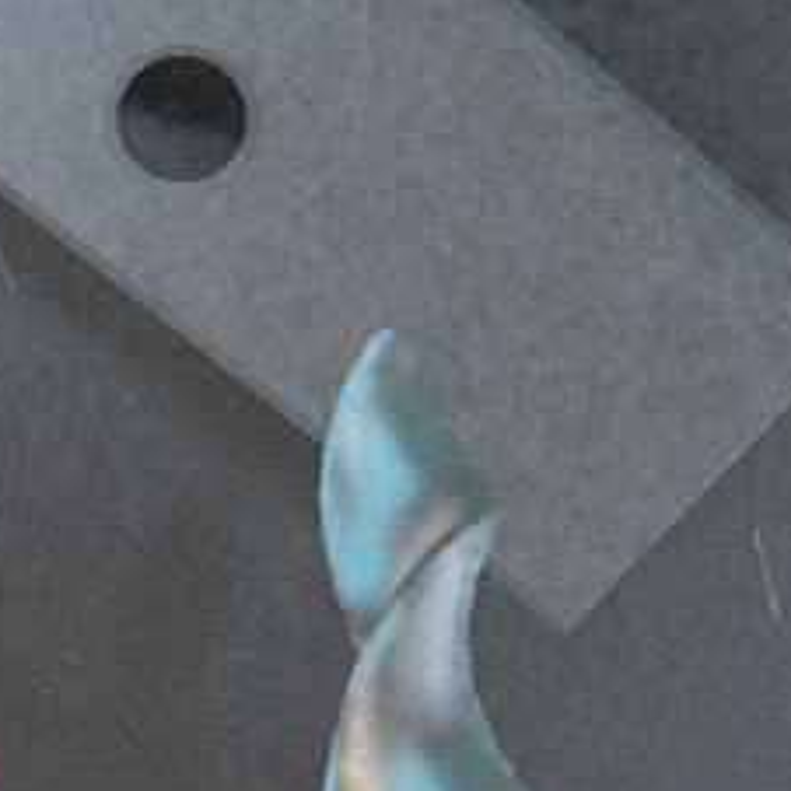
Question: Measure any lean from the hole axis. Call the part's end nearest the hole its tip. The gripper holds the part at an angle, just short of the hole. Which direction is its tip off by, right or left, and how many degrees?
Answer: Right, 4 degrees
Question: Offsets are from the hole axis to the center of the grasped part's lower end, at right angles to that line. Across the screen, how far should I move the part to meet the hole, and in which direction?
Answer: 12.4 mm to the left
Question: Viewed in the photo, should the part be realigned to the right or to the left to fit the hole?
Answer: Left
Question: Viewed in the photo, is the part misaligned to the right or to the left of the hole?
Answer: Right
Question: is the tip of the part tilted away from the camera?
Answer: no
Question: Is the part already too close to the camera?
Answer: No
